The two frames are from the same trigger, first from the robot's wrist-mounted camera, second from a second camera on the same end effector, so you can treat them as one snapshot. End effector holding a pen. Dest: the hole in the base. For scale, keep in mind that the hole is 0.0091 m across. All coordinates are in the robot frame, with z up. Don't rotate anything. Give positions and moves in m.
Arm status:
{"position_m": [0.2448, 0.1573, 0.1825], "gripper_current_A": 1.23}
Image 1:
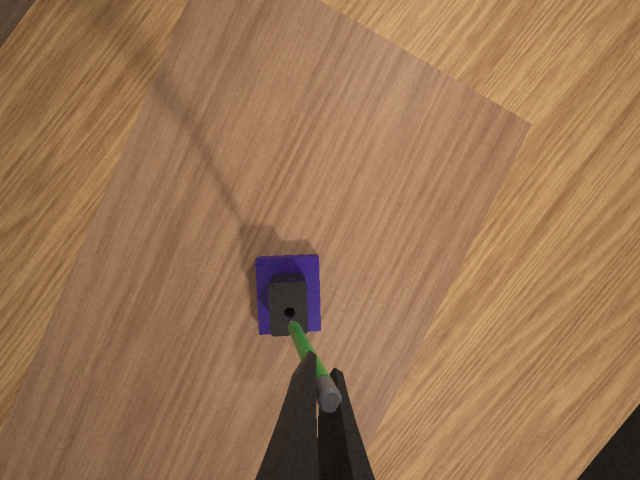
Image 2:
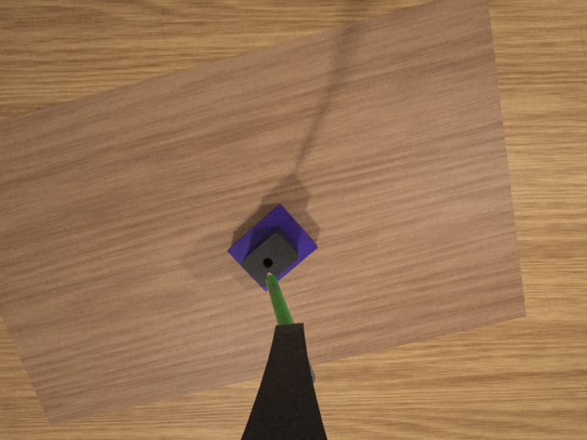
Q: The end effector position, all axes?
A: [0.2448, 0.1573, 0.1825]
